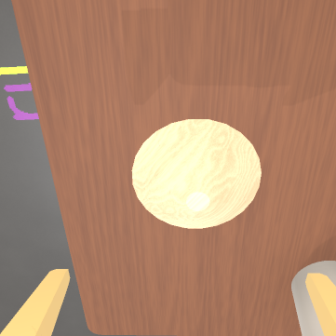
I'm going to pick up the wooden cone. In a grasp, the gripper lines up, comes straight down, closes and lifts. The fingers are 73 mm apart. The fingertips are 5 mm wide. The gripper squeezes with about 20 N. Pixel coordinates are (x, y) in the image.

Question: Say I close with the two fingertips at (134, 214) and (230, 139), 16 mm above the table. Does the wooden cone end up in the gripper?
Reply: No
